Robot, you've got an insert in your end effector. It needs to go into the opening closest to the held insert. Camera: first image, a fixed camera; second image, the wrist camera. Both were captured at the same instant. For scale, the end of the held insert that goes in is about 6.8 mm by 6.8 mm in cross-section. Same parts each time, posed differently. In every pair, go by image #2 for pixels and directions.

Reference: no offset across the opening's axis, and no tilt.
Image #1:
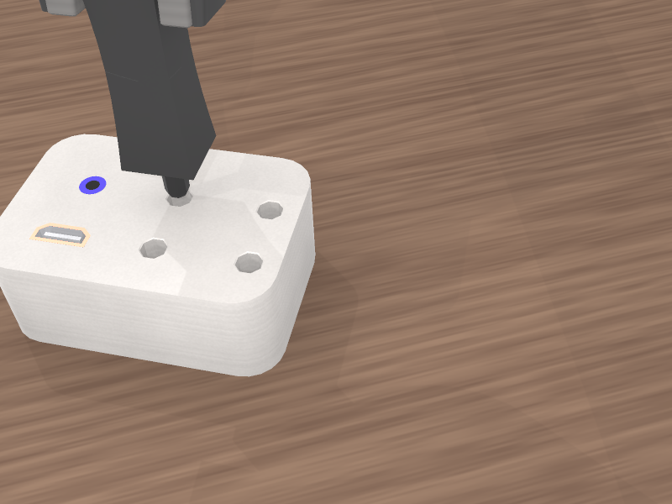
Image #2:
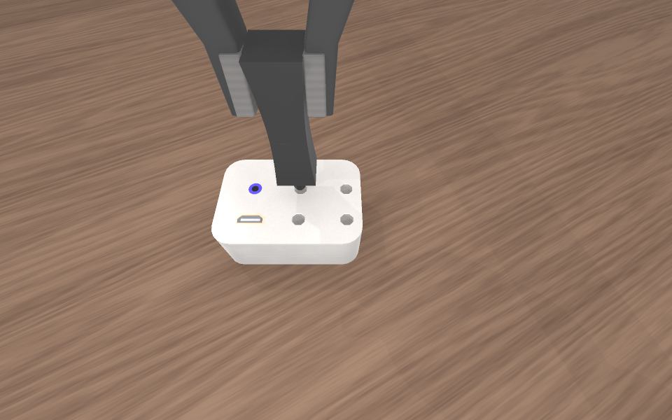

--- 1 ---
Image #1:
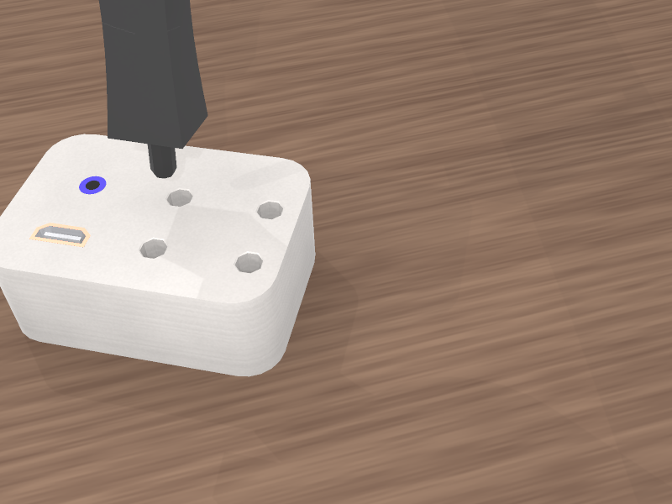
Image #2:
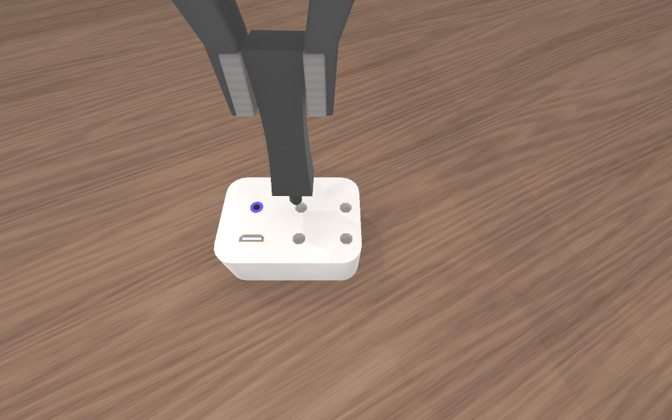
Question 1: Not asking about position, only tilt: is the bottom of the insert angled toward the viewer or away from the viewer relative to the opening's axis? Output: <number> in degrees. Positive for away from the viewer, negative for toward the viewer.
-10

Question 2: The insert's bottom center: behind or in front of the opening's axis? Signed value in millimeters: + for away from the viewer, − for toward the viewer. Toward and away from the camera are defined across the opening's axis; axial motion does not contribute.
-2.9

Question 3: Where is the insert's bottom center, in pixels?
[296, 201]

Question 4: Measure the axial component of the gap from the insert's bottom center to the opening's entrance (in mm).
11.9 mm

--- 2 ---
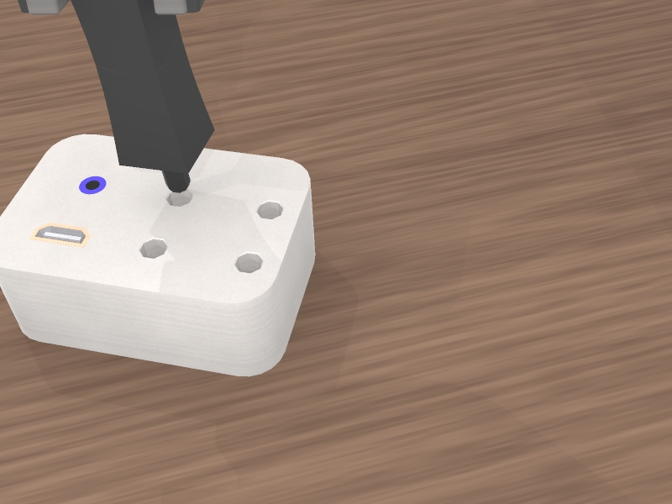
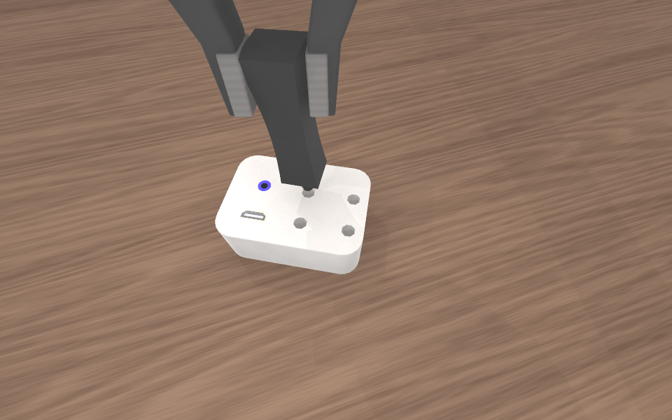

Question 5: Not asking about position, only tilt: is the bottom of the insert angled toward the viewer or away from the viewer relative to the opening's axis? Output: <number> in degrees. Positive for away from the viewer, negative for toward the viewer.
-1

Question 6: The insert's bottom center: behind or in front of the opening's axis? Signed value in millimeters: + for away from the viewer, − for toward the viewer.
1.7

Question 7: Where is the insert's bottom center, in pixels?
[308, 187]

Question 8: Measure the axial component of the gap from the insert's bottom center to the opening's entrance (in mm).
2.5 mm
